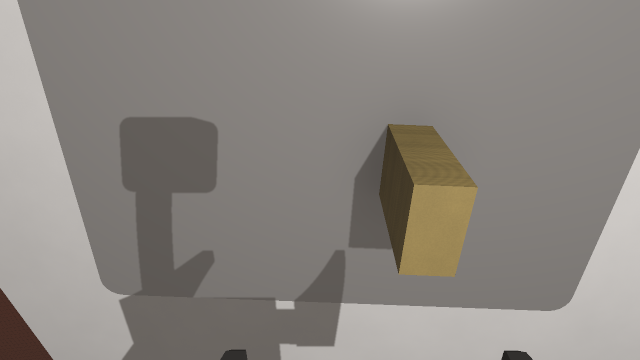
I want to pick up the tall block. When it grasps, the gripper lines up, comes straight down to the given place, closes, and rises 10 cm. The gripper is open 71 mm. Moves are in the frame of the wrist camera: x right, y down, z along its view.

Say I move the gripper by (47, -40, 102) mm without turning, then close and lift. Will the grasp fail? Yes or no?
No

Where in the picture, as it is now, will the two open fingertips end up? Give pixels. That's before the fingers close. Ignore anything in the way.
(367, 199) and (497, 198)

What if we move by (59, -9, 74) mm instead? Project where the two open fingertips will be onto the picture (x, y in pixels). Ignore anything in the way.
(401, 266) and (552, 266)

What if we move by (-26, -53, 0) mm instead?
(154, 170) and (407, 169)

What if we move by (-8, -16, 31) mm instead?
(242, 275) and (439, 275)
